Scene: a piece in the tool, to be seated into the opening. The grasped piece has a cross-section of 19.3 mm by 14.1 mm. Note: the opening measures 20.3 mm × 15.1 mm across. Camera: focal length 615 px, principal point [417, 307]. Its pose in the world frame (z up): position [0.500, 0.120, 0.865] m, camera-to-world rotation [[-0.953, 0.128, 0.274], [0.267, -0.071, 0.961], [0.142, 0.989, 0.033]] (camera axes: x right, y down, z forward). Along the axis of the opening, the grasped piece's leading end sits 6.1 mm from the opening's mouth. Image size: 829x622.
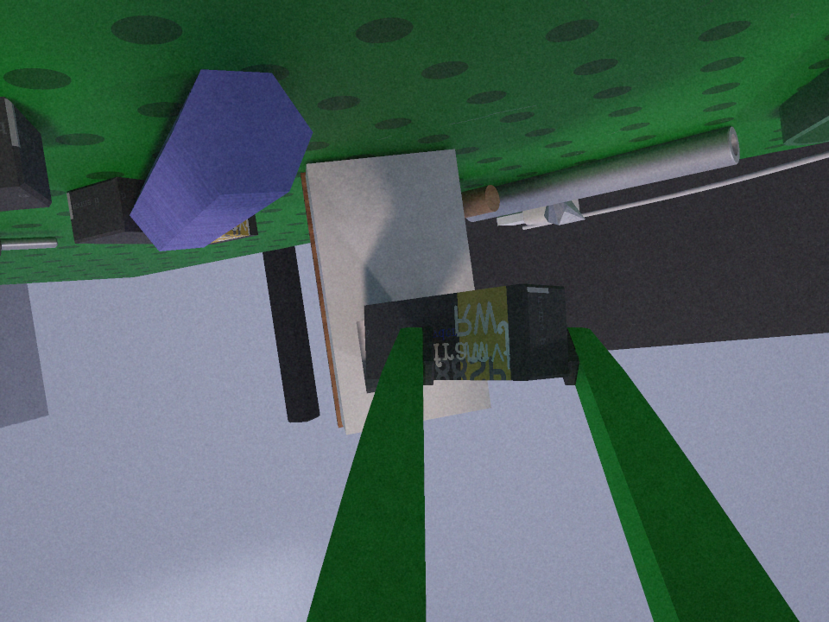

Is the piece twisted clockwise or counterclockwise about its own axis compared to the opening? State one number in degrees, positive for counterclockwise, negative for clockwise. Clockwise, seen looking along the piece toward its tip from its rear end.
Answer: -8
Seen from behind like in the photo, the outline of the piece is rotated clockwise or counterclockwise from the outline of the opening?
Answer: clockwise
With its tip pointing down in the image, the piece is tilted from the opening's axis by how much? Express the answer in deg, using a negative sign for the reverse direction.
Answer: 5
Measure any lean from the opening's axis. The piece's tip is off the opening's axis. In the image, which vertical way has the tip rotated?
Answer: Down
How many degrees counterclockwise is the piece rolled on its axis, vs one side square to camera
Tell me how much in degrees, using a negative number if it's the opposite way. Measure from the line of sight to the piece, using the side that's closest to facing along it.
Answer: -2
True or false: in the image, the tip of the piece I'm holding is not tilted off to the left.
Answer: False
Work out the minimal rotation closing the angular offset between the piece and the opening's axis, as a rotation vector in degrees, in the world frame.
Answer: [-1, 0, 31]
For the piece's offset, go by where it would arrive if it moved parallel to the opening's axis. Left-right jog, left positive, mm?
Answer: -1.8 mm
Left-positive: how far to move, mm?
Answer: -1.8 mm
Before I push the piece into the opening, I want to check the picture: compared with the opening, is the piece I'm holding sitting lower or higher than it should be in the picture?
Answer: higher
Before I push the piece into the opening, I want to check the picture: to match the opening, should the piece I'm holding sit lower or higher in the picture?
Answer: lower
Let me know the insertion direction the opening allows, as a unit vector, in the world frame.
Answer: [0.45, 0.89, 0.00]
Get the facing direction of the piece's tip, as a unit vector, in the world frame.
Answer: [0.85, 0.53, 0.01]
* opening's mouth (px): [388, 353]
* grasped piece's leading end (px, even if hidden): [384, 341]
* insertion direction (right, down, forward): [-0.19, -0.01, 0.98]
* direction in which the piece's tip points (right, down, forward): [-0.66, 0.08, 0.74]
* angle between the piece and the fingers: 54°
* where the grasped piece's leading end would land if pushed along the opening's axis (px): [381, 340]
